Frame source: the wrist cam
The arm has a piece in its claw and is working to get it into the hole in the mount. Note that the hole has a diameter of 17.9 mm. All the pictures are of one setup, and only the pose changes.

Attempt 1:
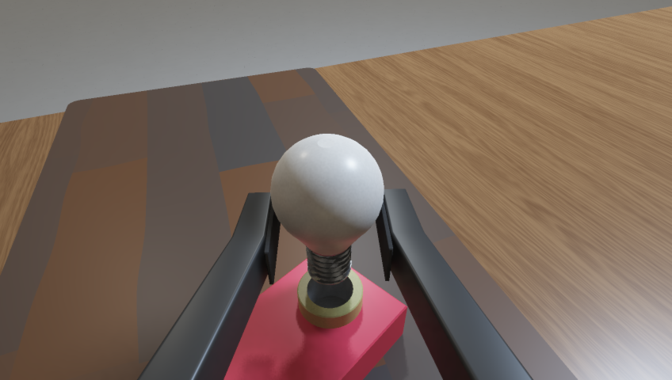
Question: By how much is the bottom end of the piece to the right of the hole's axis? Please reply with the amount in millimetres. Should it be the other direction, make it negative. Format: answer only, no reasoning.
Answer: -0.1
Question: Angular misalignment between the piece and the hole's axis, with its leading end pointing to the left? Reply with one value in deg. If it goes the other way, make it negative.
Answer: 0
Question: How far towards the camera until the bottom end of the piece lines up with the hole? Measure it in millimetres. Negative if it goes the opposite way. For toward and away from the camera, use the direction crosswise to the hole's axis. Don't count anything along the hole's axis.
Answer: 4.2
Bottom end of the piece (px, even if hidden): (329, 268)
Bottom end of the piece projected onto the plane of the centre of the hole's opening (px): (329, 279)
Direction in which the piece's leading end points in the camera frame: [0.01, 0.79, 0.62]

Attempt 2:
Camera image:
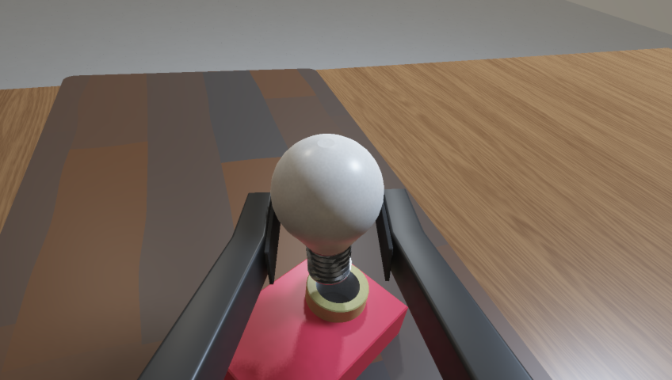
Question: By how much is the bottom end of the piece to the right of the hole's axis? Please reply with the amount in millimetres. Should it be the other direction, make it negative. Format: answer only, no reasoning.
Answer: -4.4
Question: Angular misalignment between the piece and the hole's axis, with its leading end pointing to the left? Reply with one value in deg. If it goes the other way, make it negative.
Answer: -6
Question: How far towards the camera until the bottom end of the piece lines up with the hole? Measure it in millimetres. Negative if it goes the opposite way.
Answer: -1.8
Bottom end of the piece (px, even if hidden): (329, 268)
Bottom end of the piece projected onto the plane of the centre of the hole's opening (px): (326, 286)
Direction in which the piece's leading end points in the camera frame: [0.01, 0.79, 0.62]

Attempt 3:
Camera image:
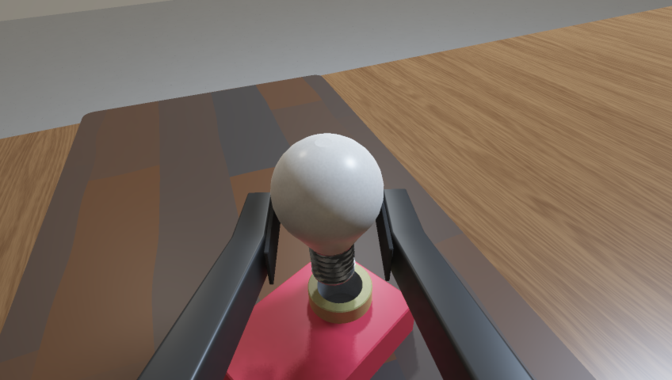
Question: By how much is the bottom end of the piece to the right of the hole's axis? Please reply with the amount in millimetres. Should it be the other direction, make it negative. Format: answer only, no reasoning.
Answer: -2.2
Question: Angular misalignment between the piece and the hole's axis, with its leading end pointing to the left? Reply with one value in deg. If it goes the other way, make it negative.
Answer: -1
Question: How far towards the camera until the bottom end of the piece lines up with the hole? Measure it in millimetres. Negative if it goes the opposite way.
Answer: 0.9
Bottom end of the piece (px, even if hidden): (333, 268)
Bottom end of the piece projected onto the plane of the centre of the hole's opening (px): (334, 282)
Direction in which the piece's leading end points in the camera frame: [0.05, 0.79, 0.61]

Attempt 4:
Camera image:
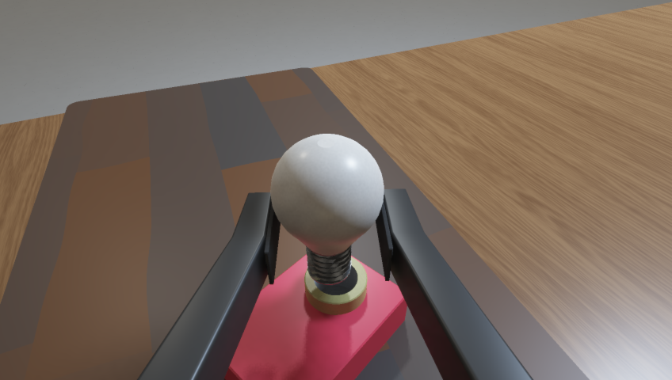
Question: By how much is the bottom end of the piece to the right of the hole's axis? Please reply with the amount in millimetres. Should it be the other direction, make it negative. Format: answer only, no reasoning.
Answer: -2.5
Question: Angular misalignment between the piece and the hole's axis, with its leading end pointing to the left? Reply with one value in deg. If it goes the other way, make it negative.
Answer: 0
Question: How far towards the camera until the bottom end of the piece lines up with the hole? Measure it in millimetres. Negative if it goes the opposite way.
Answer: -3.1
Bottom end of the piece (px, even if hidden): (329, 268)
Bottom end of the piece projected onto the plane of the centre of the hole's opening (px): (329, 283)
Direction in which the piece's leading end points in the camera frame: [0.01, 0.79, 0.62]

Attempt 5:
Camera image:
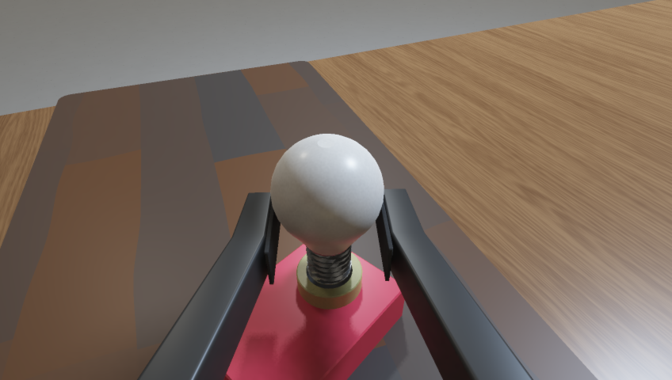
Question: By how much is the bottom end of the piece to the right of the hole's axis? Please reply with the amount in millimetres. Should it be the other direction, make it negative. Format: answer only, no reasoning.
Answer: 0.0
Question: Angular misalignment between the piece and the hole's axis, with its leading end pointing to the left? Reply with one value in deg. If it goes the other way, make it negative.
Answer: 0
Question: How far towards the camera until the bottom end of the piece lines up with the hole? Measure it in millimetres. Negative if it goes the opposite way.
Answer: -0.2
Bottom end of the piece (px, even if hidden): (329, 268)
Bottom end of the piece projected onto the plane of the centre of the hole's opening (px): (329, 270)
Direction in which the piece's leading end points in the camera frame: [0.01, 0.79, 0.62]

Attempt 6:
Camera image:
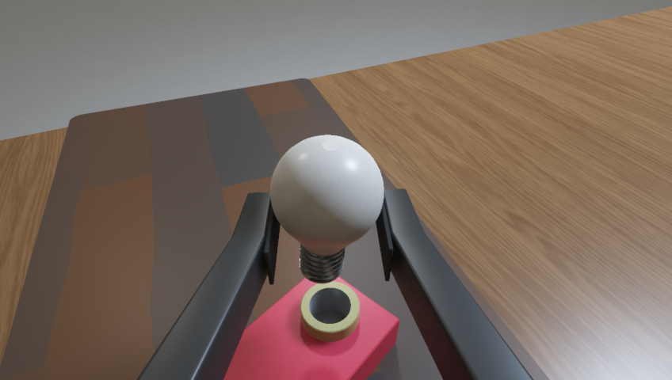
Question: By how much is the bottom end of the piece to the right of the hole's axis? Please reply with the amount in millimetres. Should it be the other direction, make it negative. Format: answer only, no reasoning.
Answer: -3.1
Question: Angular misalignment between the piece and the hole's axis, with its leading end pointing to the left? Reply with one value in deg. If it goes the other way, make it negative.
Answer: 5
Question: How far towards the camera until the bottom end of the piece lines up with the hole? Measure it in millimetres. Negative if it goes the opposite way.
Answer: -0.1
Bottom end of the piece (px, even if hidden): (321, 266)
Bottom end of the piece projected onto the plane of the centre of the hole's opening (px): (322, 305)
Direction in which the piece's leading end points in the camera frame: [-0.07, 0.76, 0.64]

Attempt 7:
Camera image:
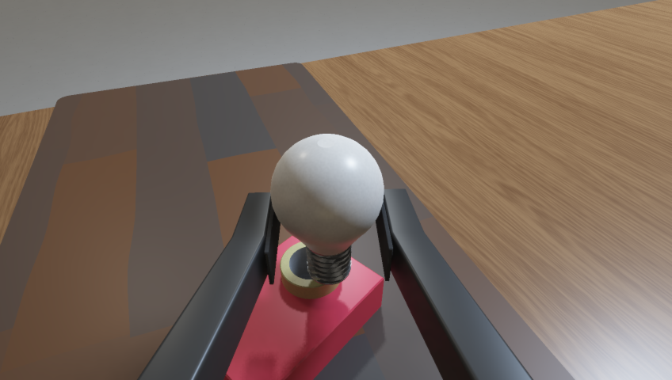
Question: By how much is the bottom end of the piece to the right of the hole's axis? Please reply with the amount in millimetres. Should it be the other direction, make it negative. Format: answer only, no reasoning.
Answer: 7.1
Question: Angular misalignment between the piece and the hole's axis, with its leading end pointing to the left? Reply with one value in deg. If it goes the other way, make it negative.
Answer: 0
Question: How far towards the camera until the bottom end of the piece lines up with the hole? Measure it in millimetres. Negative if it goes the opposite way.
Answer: -8.7
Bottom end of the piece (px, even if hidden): (329, 268)
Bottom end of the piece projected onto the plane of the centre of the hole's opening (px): (329, 278)
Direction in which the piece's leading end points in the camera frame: [0.01, 0.79, 0.62]

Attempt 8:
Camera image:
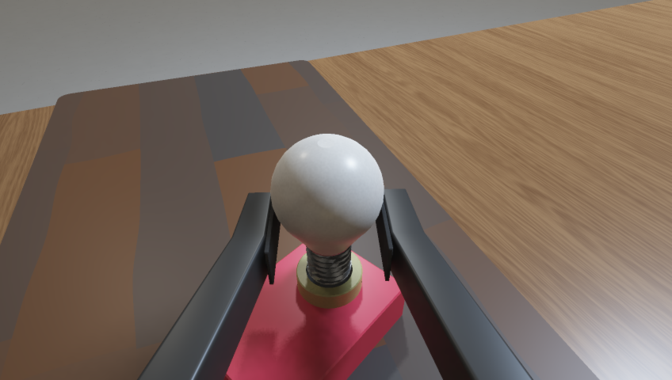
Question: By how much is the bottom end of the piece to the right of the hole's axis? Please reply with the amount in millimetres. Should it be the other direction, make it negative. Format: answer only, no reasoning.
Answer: 0.0
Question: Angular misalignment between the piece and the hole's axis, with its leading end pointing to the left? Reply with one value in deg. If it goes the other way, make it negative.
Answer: 0
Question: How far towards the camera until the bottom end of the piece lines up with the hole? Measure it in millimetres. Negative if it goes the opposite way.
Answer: 0.0
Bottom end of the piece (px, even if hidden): (329, 268)
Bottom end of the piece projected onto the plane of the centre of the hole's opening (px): (329, 268)
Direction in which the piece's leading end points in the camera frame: [0.01, 0.79, 0.62]
